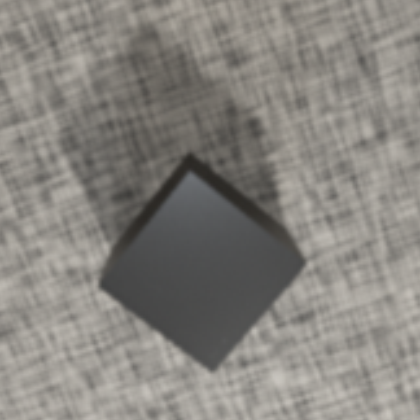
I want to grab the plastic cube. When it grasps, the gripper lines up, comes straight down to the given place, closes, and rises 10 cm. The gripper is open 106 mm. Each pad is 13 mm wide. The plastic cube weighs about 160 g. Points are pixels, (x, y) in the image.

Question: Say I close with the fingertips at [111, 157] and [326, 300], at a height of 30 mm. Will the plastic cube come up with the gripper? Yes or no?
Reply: Yes
